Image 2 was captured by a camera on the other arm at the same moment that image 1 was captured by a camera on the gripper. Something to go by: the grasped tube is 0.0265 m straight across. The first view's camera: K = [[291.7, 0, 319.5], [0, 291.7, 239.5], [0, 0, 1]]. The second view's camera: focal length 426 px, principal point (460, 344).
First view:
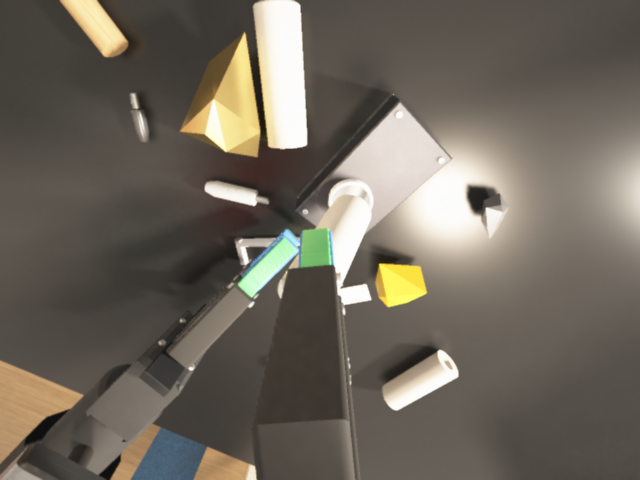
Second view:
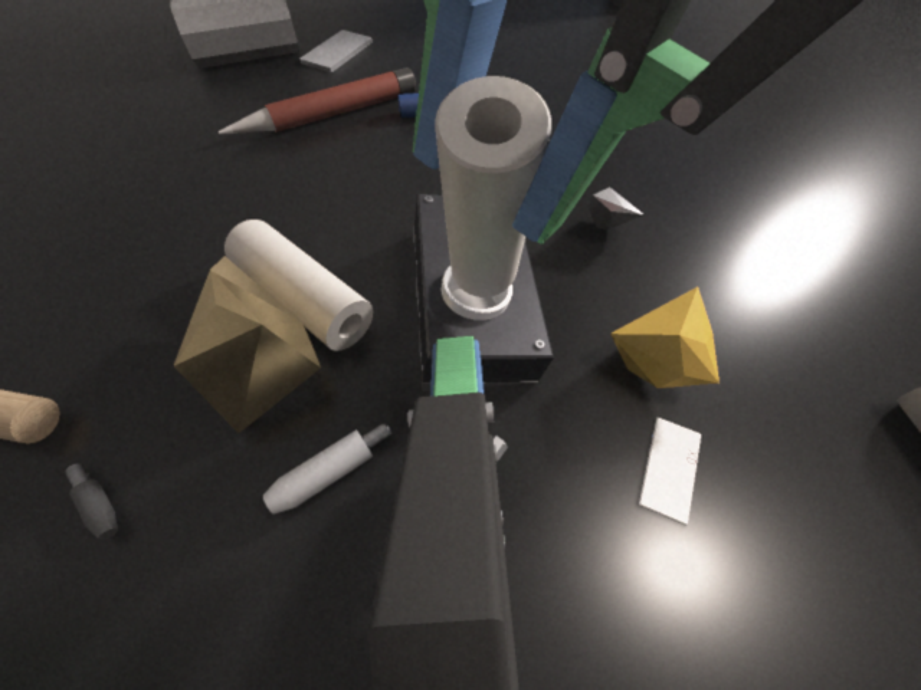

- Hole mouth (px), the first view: (350, 203)
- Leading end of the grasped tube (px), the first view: (350, 212)
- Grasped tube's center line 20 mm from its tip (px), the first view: (341, 229)
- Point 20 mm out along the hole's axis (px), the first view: (352, 217)
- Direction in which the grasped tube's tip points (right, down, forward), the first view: [0.36, -0.59, 0.72]
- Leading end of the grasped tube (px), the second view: (484, 266)
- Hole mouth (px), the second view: (478, 284)
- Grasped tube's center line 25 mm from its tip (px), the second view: (486, 235)
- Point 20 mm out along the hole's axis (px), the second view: (487, 250)
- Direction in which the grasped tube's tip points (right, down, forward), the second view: [0.03, 0.25, 0.97]
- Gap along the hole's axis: 11.9 mm
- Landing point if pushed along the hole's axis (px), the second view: (478, 286)
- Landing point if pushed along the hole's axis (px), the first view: (349, 204)

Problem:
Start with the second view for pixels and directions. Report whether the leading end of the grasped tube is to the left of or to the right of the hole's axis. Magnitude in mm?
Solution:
Right, 0.4 mm

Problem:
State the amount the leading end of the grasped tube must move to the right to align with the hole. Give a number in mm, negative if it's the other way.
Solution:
-0.4

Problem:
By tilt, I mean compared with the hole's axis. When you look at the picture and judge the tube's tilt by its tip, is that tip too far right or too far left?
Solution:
The tip is too far right.

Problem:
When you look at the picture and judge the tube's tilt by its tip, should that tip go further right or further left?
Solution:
The tip should go further left.

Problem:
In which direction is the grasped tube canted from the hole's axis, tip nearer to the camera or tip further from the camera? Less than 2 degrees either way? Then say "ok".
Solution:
Further

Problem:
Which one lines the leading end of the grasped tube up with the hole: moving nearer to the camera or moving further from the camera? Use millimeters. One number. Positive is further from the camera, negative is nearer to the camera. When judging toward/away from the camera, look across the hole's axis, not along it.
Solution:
1.0
